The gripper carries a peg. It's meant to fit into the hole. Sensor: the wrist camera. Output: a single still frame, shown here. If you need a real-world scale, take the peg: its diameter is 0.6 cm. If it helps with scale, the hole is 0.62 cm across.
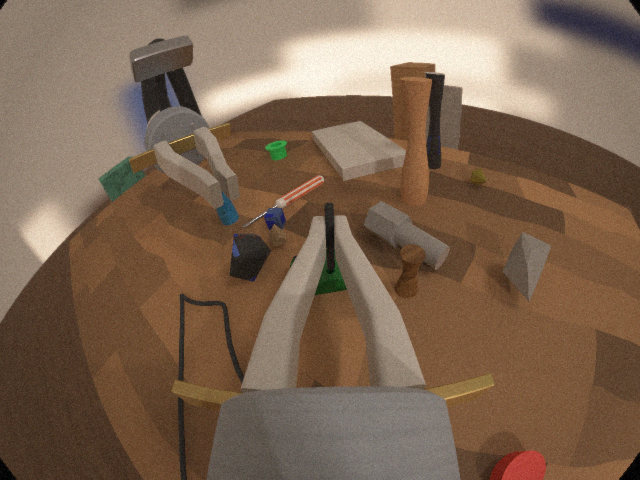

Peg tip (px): [330, 267]
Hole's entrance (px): [330, 270]
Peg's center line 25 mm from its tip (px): [330, 241]
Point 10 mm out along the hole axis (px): [328, 262]
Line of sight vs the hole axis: 39.2°
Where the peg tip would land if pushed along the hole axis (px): [332, 272]

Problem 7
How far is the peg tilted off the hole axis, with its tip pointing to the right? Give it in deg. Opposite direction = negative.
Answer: -7.6

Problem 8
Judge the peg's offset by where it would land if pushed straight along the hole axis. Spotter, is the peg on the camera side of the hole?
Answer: Yes

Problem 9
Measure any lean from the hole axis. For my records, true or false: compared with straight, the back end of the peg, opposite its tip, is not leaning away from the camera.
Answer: False

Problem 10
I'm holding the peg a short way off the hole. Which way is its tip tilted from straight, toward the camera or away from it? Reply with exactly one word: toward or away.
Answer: toward
